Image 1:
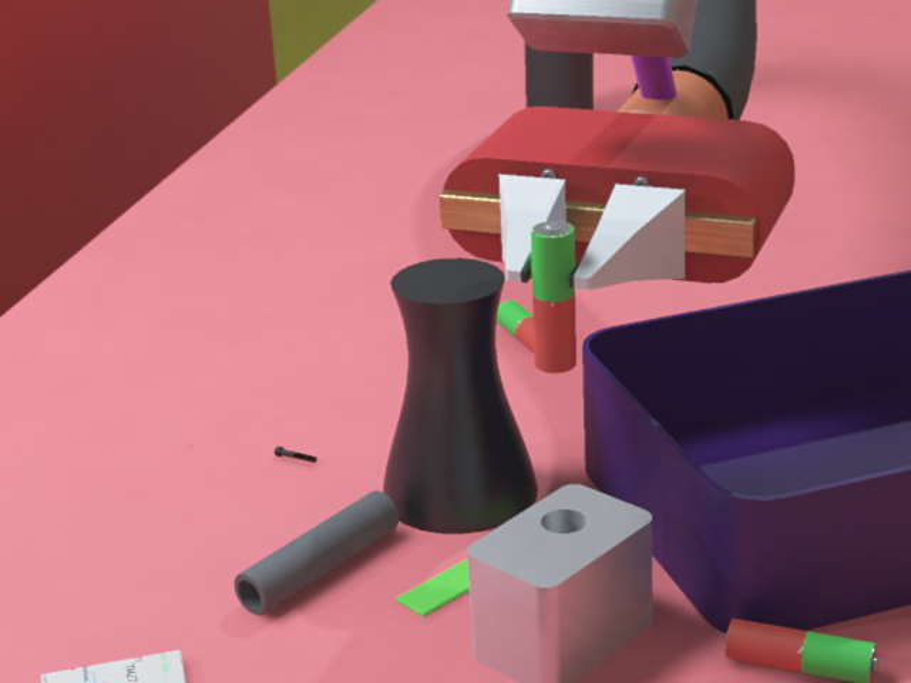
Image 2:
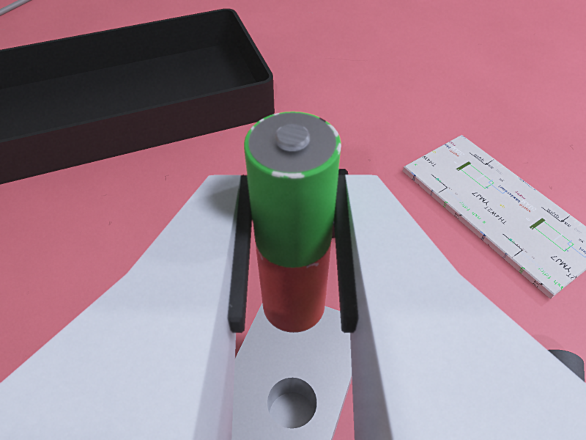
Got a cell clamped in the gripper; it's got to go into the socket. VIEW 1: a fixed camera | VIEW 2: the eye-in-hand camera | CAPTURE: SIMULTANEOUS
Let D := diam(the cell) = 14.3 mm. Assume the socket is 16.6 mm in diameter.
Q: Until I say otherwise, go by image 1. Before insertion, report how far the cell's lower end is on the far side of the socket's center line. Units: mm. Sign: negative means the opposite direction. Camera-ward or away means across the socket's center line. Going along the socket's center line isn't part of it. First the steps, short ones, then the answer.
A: Image 1: tip at (555, 364), socket at (563, 521)
Image 2: tip at (293, 304), socket at (292, 402)
Let g be the gap along the axis, d the offset away from image 1's camera, and s the offset to the right in image 1
s ≈ -1.3 mm
In image 1 it looks 53.0 mm out along the axis: 0.85 g + 0.52 d = 53.0
In image 2 it looks 20.9 mm out along the axis: 0.29 g - 0.91 d - 0.3 s = 20.9
Solving: g = 63.7 mm, d = -2.2 mm
Answer: -2.2

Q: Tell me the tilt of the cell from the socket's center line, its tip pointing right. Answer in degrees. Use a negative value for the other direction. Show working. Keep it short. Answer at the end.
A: Tip at (555, 364)
50 mm back along its center line: (552, 228)
If it were straight, that would be at (551, 228)
The difference has a component of 0.7 px right
At about 3.06 px/mm, that's 0.7 / 3.06 = 0.2 mm
Its rear end leans asin(0.2 / 50) = 0° that way
Answer: 0

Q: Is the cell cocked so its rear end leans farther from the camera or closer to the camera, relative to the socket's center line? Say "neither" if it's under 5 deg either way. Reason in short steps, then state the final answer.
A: If it were straight, the cell would be seen about 64° from end-on
It's seen about 63° from end-on
Its rear end leans 64 - 63 = 1° closer to the camera, so its tip points farther from the camera
Answer: neither

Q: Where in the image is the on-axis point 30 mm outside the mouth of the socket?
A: (561, 447)

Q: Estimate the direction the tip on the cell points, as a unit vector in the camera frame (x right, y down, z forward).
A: [0.05, 0.90, 0.43]

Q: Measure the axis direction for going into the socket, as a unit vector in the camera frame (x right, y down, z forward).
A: [0.05, 0.90, 0.43]

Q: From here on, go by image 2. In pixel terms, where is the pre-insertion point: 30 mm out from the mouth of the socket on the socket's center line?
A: (291, 369)

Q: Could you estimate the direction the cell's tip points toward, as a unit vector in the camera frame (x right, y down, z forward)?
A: [0.01, 0.62, 0.78]

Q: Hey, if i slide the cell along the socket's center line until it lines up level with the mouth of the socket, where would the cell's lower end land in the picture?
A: (293, 394)

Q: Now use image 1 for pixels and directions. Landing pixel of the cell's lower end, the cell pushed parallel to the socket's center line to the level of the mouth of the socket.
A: (560, 524)

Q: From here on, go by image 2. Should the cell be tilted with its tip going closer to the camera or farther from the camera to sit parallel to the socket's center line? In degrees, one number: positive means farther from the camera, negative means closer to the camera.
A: 0
